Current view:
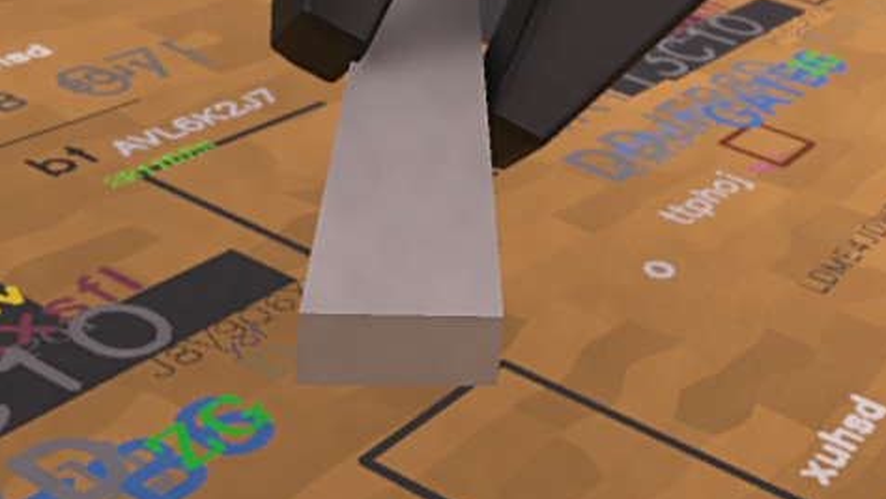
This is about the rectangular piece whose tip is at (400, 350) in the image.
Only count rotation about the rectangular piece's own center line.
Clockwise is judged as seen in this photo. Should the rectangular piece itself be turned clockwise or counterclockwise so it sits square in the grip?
Clockwise
